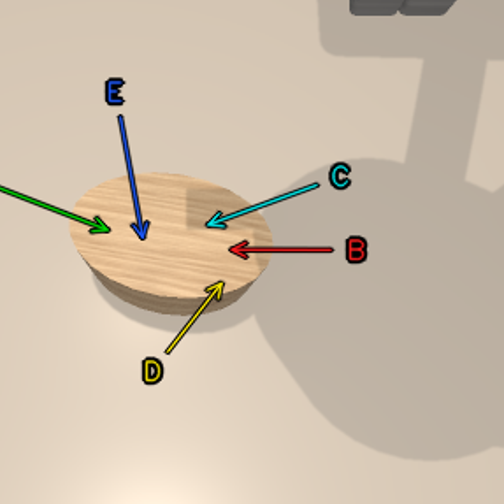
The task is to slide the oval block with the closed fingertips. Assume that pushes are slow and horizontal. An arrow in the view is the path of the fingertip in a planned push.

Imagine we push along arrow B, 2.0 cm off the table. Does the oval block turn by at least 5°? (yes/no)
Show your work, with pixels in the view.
The push goes from [331, 250] to [231, 249].
In the view, it goes mostly left.
The center of mass is at [170, 251].
The push's line passes through the center of mass.
Pushing left, through the center of mass, slides it with almost no turn.
Answer: no
